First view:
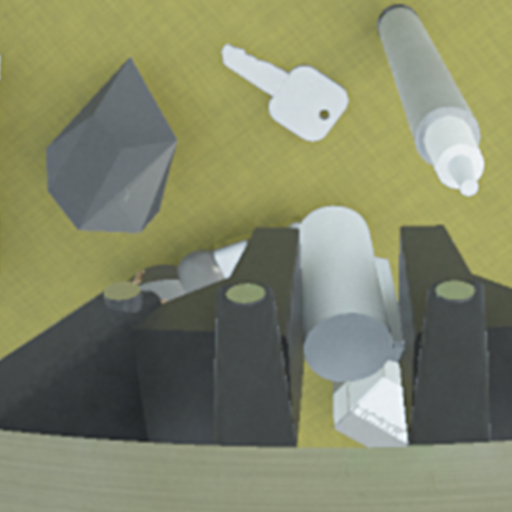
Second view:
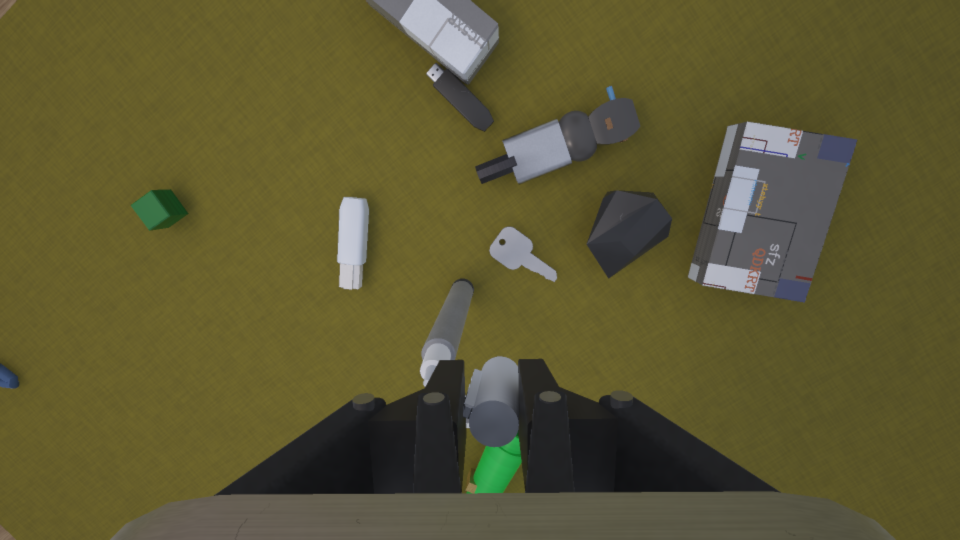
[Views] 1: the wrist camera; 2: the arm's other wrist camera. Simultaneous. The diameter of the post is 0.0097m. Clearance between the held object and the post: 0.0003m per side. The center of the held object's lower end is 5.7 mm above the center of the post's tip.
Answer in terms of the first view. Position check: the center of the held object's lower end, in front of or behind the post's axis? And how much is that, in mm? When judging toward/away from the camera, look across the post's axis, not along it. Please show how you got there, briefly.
The first view: leading end at (332, 237), post at (469, 187)
The second view: leading end at (500, 375), post at (427, 383)
Let g be the gap along the axis, d the offset away from the first view's camera, and s the offset to the right in the first view
s ≈ -24.9 mm
In the first view it looks -1.2 mm out along the axis: 0.44 g + 0.88 d + 0.17 s = -1.2
In the second view it looks -10.0 mm out along the axis: 0.46 g - 0.74 d + 0.49 s = -10.0
Solving: g = 5.7 mm, d = 0.6 mm
Answer: behind, 0.6 mm
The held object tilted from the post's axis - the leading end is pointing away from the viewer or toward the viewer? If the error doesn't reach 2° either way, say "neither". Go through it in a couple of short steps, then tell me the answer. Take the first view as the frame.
If it were straight, the held object would be seen about 27° from end-on
It's seen about 30° from end-on
Its back end leans 30 - 27 = 3° away from the viewer, so its leading end points toward the viewer
Answer: toward
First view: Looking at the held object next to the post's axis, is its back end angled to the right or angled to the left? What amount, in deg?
right, 2°
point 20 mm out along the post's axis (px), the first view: (491, 239)
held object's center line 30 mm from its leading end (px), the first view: (347, 342)
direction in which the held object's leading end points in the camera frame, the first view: [-0.07, -0.31, 0.95]
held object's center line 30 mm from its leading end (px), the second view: (494, 421)
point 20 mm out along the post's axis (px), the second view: (416, 414)
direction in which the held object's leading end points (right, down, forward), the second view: [0.10, -0.16, 0.98]
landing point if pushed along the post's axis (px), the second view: (500, 367)
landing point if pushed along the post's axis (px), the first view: (332, 222)
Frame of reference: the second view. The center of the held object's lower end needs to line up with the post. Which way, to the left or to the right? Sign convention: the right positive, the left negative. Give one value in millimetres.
-22.4
